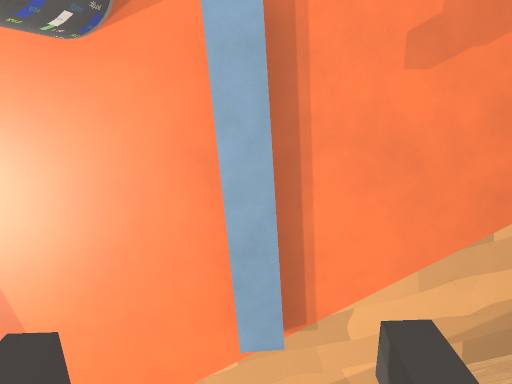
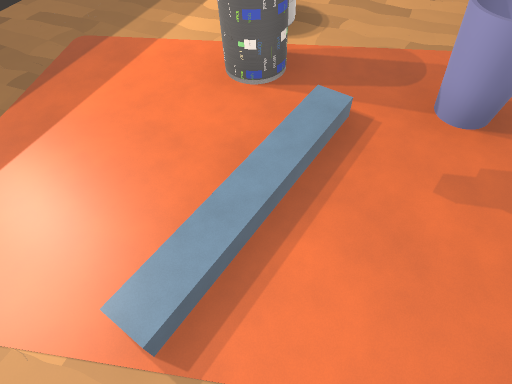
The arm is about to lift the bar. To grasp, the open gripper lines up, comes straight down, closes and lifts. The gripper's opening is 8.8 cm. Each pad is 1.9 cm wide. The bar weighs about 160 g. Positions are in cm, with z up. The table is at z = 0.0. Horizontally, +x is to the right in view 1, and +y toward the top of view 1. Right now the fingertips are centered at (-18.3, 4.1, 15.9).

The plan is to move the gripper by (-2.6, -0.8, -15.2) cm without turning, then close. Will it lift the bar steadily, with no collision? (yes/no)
no
